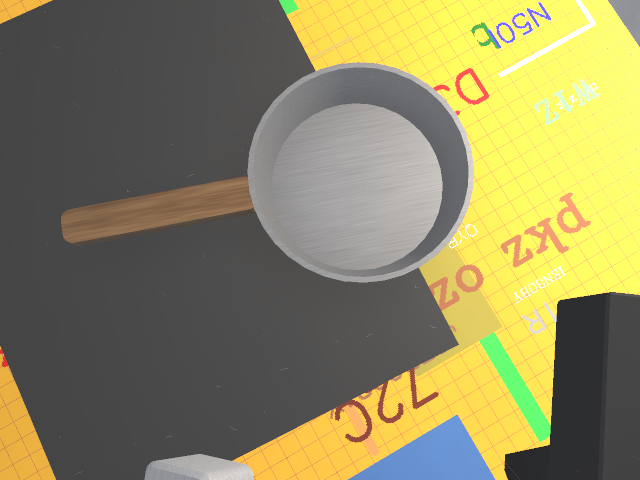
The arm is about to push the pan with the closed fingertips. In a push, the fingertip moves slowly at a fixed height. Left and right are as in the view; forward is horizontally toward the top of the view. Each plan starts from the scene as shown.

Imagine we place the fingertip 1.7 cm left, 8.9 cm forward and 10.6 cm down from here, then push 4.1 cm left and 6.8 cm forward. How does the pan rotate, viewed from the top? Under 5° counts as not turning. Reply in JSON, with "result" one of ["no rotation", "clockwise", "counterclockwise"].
{"result": "counterclockwise"}

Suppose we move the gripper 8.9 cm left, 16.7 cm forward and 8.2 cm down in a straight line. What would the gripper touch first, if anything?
Nothing

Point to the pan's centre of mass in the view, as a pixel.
(345, 183)
